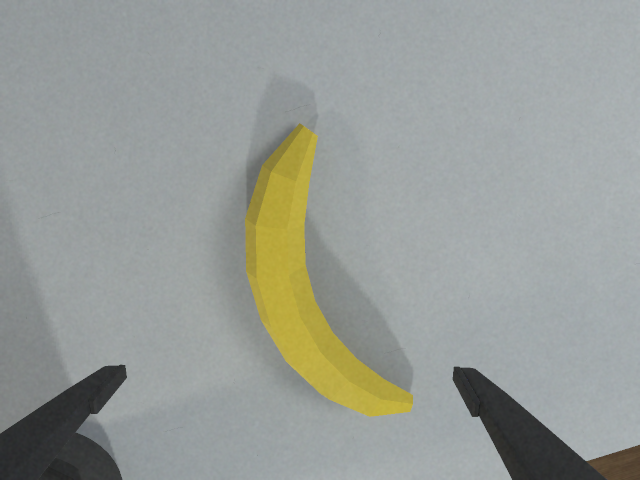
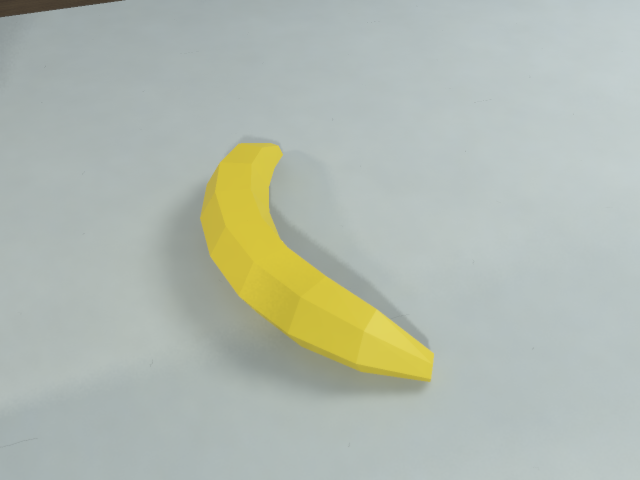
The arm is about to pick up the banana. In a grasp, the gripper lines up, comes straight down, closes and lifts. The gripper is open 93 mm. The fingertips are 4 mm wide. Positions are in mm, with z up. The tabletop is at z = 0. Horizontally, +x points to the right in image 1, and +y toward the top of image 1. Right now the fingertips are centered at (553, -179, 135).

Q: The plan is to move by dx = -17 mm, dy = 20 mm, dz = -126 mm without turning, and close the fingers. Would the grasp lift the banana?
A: Yes

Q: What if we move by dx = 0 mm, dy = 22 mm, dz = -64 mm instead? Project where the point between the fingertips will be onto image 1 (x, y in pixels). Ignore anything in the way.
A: (300, 241)
